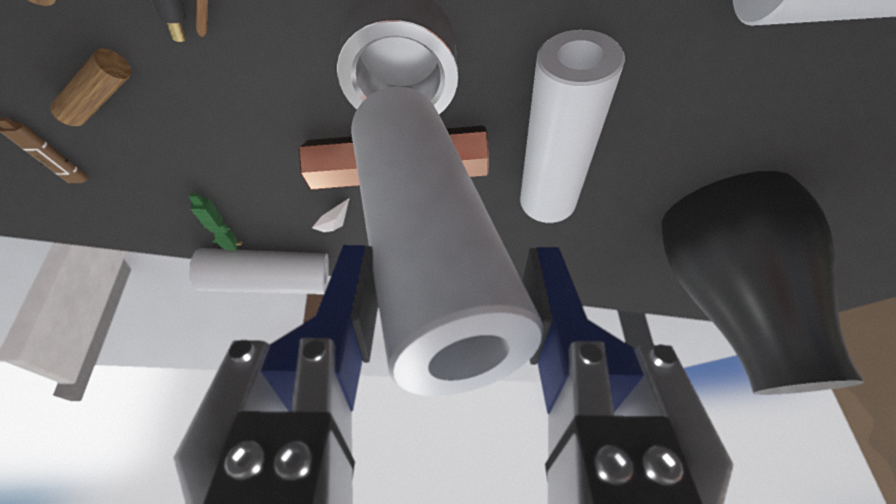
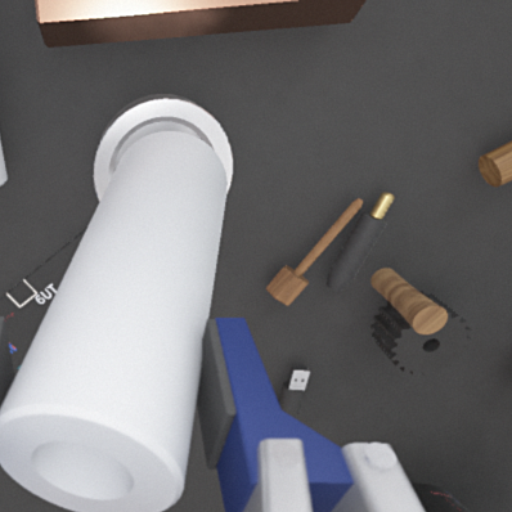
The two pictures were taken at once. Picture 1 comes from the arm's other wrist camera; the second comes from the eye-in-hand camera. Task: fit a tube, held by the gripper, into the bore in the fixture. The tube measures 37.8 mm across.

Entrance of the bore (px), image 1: [398, 81]
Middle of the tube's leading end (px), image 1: [397, 131]
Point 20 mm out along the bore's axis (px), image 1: [397, 112]
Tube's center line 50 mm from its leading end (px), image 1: [420, 204]
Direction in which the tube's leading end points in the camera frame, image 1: [-0.23, -0.71, 0.67]
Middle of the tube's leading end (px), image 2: [169, 186]
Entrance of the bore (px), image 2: [162, 175]
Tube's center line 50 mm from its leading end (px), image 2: [141, 278]
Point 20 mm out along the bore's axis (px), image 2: [166, 187]
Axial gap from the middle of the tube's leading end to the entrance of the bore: 28.8 mm
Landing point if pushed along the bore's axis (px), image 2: [163, 168]
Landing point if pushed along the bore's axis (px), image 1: [398, 85]

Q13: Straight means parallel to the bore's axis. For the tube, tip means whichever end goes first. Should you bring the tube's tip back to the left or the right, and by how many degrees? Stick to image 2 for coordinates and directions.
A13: The left, 12°

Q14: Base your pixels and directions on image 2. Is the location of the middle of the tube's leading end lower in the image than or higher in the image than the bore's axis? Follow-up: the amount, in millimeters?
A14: Higher, 2.3 mm

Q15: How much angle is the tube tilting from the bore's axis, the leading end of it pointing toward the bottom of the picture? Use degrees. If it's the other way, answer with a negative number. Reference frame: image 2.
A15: -15

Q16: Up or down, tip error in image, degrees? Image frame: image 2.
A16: Up 15°

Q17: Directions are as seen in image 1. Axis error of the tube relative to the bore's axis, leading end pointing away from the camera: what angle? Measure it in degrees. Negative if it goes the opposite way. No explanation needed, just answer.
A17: 17

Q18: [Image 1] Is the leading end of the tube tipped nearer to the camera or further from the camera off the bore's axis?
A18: Further
